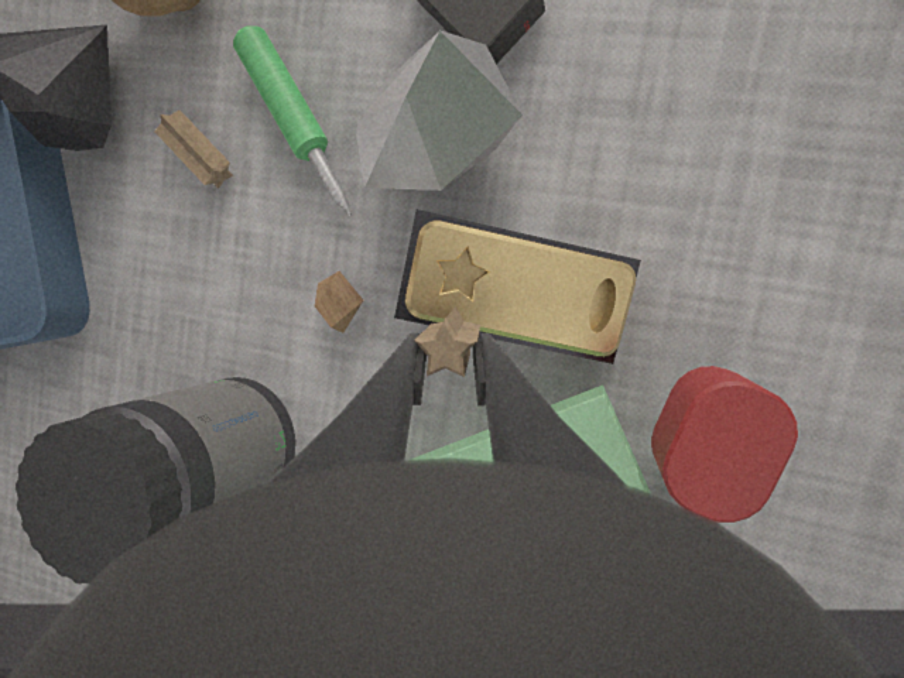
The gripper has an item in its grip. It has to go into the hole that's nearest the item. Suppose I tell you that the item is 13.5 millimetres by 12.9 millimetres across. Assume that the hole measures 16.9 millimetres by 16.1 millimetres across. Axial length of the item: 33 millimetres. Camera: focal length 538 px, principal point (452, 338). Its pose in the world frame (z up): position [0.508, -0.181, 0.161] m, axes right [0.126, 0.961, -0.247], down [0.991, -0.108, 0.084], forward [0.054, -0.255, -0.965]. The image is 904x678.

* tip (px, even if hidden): (455, 332)
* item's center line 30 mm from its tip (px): (446, 349)
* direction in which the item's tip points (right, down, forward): [0.07, -0.14, 0.99]

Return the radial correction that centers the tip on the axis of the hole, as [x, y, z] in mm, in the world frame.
[-14.1, 5.4, -0.1]

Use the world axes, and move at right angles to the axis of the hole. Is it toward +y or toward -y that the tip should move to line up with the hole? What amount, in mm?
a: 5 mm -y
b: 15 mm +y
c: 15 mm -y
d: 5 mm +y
d
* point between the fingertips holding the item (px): (449, 342)

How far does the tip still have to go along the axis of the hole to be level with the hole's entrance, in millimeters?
Can't tell exactly when looking along the axis: roughly 19 to 38 mm. A side view would help.
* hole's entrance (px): (461, 274)

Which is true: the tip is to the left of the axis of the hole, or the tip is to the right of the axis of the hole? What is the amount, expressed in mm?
left, 3 mm

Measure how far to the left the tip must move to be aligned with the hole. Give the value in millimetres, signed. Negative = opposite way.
-3

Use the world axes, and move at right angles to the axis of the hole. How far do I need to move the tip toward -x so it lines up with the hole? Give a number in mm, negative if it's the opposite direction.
14

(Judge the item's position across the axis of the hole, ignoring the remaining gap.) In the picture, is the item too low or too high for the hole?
It's too low in the picture.

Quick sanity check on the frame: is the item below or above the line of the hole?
Below
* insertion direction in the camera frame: [-0.04, -0.15, 0.99]
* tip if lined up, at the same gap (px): (468, 278)
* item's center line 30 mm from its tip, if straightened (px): (462, 351)

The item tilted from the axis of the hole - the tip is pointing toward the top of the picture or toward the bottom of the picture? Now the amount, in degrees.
down, 0.9°
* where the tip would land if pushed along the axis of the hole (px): (451, 319)

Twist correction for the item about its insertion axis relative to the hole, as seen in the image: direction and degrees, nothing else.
clockwise 12.0°

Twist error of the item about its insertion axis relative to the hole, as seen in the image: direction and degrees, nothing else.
counterclockwise 12.0°

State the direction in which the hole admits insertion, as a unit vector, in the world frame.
[-0.10, -0.28, -0.96]
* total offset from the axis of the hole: 15 mm
